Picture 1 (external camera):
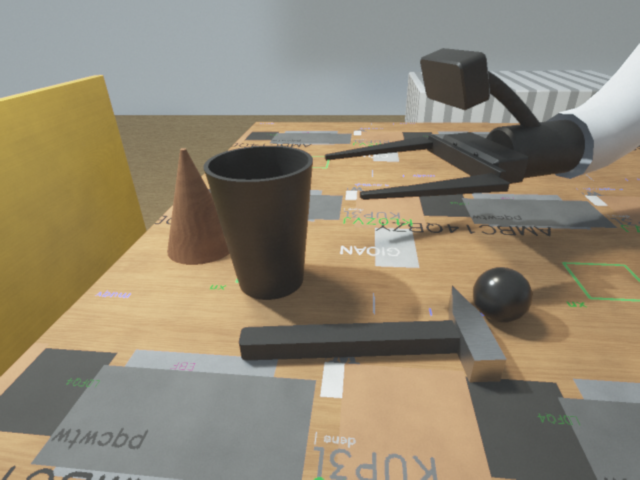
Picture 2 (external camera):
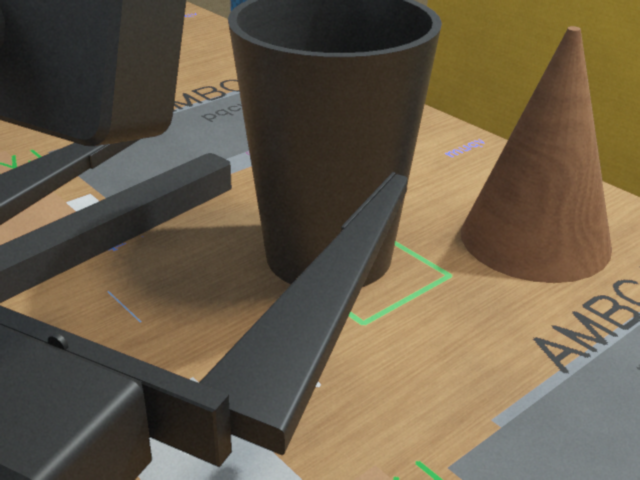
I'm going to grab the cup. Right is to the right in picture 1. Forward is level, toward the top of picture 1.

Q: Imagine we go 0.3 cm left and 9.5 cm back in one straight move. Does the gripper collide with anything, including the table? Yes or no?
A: No
